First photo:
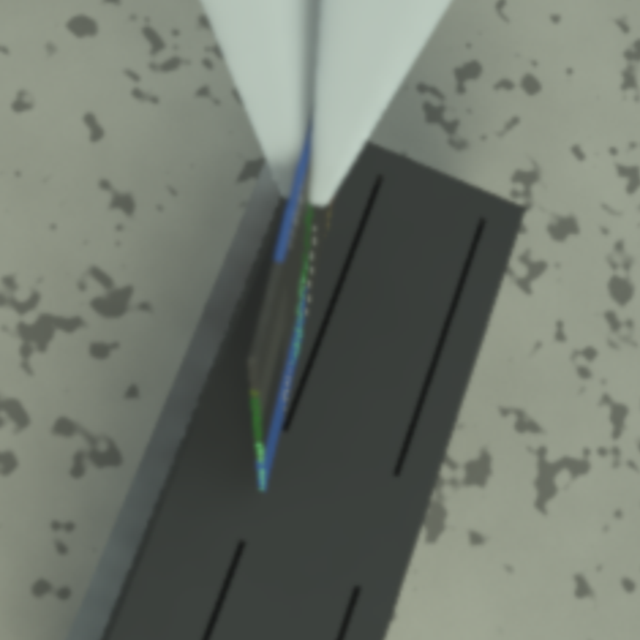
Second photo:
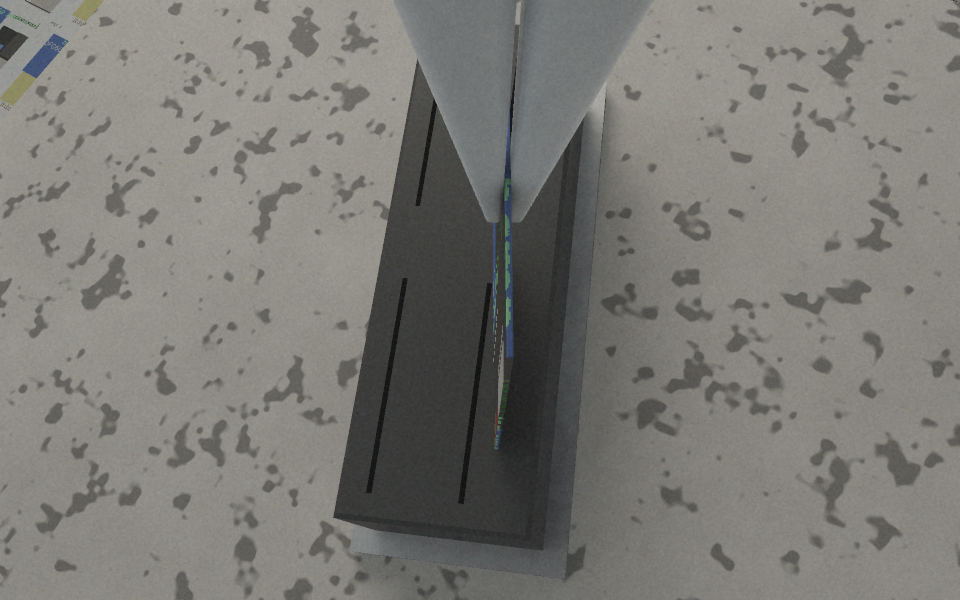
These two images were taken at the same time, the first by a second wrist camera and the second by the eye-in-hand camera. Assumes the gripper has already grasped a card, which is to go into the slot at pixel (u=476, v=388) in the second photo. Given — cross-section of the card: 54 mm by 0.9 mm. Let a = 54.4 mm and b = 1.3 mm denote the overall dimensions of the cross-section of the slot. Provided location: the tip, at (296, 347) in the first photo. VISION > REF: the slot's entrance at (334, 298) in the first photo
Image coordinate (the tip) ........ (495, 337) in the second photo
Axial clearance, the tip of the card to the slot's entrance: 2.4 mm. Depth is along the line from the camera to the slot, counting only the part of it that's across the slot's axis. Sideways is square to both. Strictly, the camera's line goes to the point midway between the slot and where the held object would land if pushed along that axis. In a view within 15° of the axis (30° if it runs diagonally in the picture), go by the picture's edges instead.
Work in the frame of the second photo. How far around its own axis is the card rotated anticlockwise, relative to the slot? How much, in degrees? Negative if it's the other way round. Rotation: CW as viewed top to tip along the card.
+7

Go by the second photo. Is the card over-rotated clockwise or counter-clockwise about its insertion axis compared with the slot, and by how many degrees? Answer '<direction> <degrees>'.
counter-clockwise 7

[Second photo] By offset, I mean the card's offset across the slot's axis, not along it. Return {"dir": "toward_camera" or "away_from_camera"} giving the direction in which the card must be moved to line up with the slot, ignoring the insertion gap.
{"dir": "toward_camera"}

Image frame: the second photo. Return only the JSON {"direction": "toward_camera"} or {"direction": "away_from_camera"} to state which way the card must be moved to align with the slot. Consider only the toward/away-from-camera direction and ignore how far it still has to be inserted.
{"direction": "toward_camera"}

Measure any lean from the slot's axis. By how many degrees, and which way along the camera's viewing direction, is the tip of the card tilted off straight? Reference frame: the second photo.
6° away from the camera

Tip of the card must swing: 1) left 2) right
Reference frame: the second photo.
2

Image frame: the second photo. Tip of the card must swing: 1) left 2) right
2
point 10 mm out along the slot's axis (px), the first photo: (345, 284)
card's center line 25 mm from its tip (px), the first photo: (300, 304)
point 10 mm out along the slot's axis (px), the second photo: (469, 377)
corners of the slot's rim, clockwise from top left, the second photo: (486, 286), (491, 287), (464, 499), (458, 498)
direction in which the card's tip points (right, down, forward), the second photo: [-0.01, 0.32, 0.95]
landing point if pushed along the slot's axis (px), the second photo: (496, 340)
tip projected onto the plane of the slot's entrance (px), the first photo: (294, 349)
